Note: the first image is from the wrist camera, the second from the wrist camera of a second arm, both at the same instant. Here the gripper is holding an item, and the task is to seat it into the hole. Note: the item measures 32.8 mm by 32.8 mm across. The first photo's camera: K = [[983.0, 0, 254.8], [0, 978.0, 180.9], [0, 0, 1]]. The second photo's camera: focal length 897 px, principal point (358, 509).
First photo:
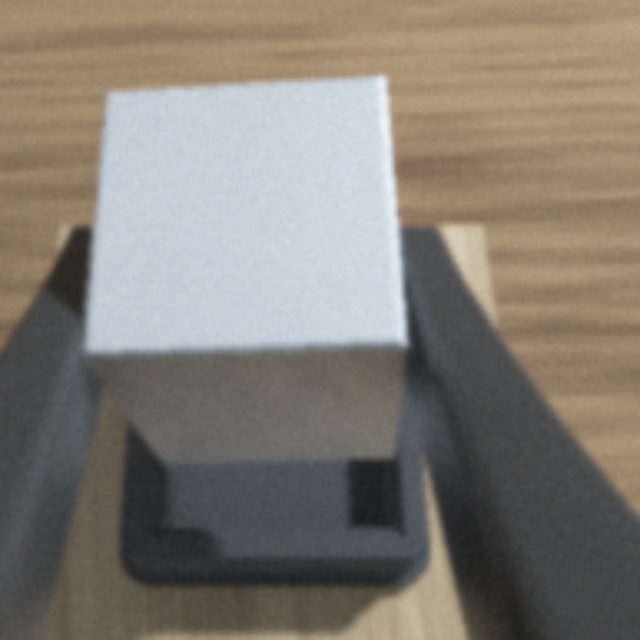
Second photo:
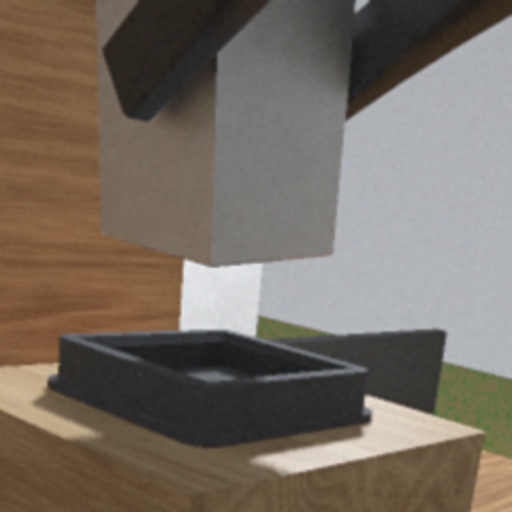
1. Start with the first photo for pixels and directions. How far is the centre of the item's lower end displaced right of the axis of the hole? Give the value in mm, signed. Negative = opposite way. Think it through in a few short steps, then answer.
Lower end at (276, 351), hole at (274, 412)
Gap along the axis ≈ 21.4 mm
Pushed straight in, it lands at (274, 400)
Its miss has a component of 0.7 px left
Scale that way ≈ 5.96 px/mm
Offset = 0.7 / 5.96 = 0.1 mm
So: -0.1
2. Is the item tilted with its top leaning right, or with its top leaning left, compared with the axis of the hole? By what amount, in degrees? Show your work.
Lower end at (276, 351)
30 mm back along its center line: (257, 271)
If it were straight, that would be at (281, 260)
The difference has a component of 23.3 px left
At about 8.07 px/mm, that's 23.3 / 8.07 = 2.9 mm
Its top leans asin(2.9 / 30) = 6° that way, so its lower end points right
So: left, 6°
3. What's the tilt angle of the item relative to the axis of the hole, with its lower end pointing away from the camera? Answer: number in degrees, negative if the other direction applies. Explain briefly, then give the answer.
Lower end at (276, 351)
30 mm back along its center line: (257, 271)
If it were straight, that would be at (281, 260)
The difference has a component of 11.8 px towards the camera
At about 7.17 px/mm, that's 11.8 / 7.17 = 1.6 mm
Its top leans asin(1.6 / 30) = 3° that way, so its lower end points away from the camera
So: 3
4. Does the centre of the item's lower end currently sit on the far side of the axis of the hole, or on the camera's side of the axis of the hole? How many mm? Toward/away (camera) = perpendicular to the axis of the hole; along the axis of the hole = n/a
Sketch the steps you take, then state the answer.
The first photo: lower end at (276, 351), hole at (274, 412)
The second photo: lower end at (218, 246), hole at (217, 352)
Let g be the gap along the axis, d the offset away from the first photo's camera, and s the offset to the right in the first photo
s ≈ -0.1 mm
In the first photo it looks 8.9 mm out along the axis: 0.32 g + 0.95 d = 8.9
In the second photo it looks 21.3 mm out along the axis: 0.98 g + 0.14 d + 0.12 s = 21.3
Solving: g = 21.4 mm, d = 2.1 mm
So: far side, 2.1 mm
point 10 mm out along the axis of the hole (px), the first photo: (275, 391)
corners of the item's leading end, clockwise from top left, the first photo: (176, 260), (376, 251), (390, 455), (168, 461)
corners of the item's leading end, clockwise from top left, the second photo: (104, 235), (224, 228), (329, 256), (211, 268)
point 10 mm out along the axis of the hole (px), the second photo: (221, 304)
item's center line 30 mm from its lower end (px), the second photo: (224, 82)
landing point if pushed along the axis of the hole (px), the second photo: (210, 350)
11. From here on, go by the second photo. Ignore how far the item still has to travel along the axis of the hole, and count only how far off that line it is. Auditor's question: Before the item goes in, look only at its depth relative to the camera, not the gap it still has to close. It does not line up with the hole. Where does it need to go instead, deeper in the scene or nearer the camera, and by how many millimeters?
Nearer the camera, 1.6 mm
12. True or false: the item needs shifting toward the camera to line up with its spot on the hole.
True
